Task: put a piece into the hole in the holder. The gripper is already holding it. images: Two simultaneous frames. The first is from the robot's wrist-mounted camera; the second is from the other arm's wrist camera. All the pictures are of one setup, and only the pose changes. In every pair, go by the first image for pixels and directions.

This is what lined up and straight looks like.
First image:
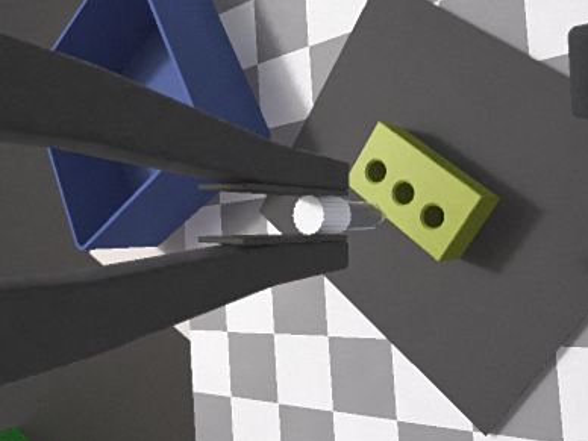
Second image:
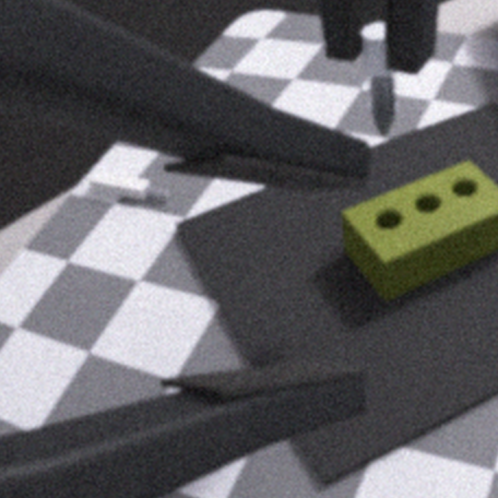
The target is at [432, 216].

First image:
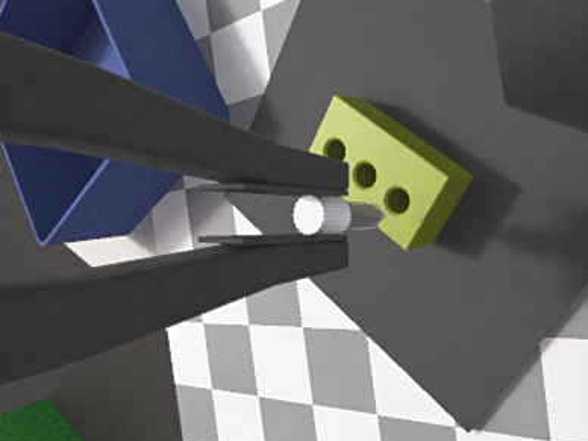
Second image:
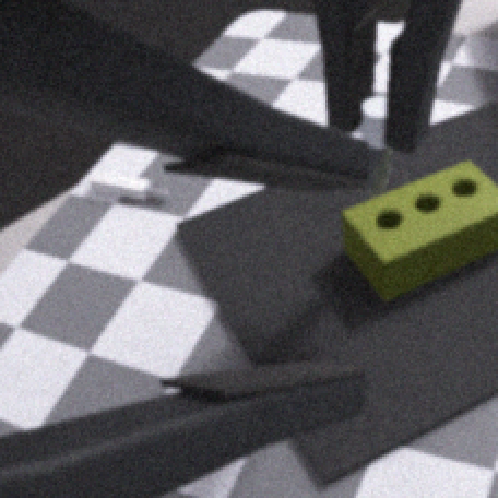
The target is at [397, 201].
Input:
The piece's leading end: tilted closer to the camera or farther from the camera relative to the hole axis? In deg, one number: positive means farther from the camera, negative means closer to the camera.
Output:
2

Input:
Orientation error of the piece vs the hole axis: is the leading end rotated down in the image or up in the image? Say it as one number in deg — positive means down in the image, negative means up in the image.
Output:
5

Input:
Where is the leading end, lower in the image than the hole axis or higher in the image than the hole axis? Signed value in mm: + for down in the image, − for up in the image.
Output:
4.8
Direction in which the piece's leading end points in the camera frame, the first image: [0.54, 0.00, 0.84]
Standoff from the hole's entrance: 11.2 mm

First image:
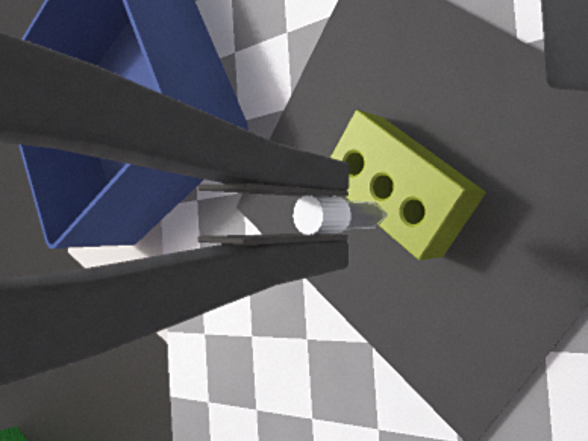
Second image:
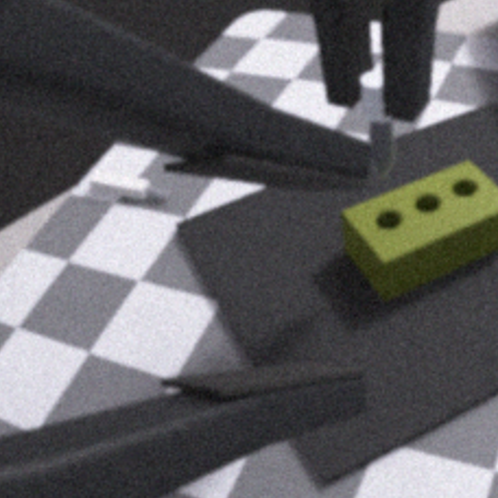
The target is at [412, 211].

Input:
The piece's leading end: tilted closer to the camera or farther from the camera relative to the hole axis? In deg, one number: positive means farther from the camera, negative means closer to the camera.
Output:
-1

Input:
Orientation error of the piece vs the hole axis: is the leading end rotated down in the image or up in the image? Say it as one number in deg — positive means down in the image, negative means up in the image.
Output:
0

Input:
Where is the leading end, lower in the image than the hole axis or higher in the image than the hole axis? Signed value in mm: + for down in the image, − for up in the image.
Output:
1.5
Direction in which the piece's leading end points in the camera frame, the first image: [0.56, -0.01, 0.83]
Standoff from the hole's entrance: 21.0 mm

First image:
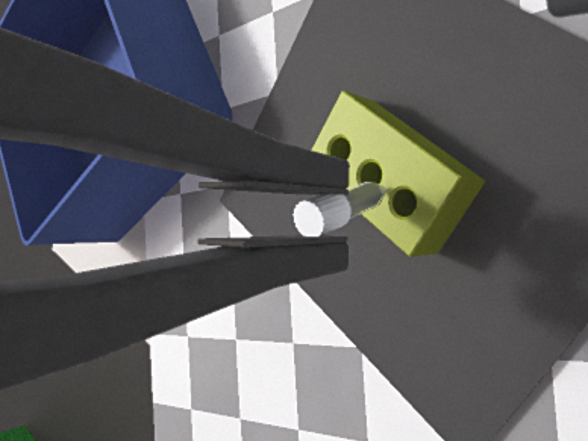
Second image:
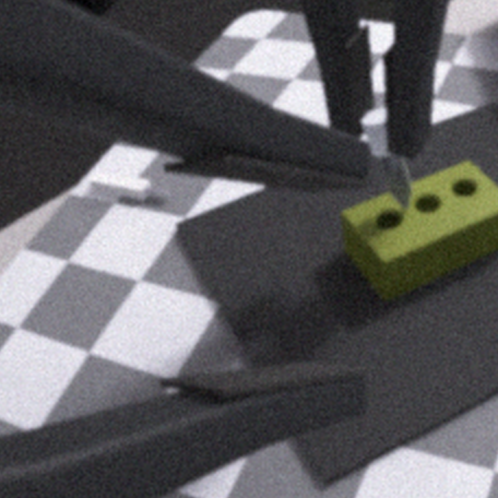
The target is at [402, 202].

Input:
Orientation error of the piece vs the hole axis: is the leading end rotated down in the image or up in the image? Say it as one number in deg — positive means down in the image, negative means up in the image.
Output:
-15

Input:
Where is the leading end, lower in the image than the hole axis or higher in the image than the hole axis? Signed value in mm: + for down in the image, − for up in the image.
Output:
-4.2
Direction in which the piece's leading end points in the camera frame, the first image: [0.55, -0.26, 0.79]
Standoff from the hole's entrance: 1.2 mm

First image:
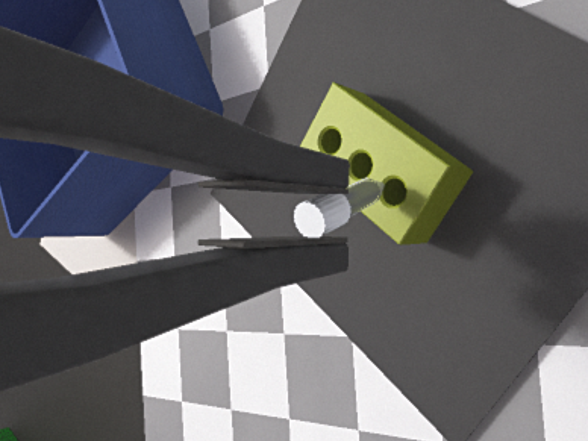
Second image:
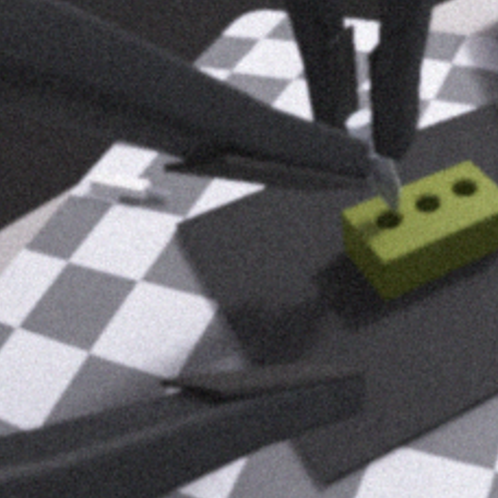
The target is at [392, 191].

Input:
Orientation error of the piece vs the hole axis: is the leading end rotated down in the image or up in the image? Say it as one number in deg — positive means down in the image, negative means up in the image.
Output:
-18

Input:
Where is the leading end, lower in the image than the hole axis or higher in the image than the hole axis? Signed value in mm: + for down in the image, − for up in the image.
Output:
-2.0
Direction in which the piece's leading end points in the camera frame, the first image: [0.52, -0.30, 0.80]
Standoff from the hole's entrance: 2.8 mm

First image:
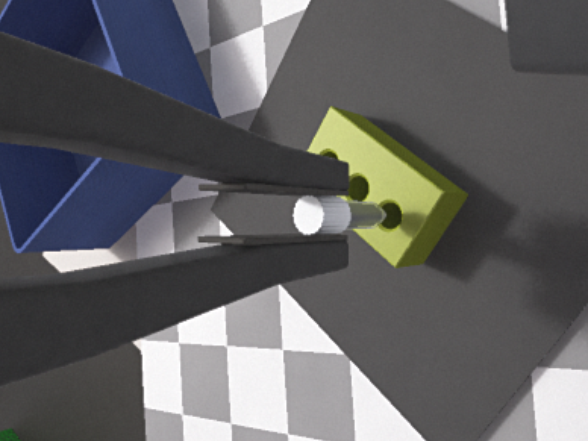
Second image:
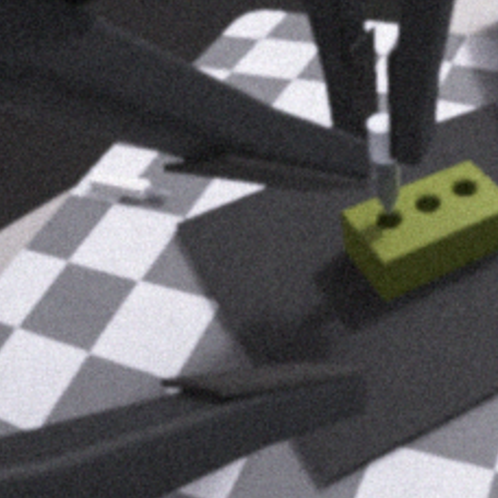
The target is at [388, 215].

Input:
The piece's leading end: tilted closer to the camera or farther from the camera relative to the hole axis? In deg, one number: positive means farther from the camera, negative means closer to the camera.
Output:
0

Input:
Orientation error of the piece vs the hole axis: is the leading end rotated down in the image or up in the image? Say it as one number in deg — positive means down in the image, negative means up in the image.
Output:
0

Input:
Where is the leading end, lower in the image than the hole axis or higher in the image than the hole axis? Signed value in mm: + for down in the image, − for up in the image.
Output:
-0.2
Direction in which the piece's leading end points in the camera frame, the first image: [0.55, 0.00, 0.84]
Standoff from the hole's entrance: 3.2 mm
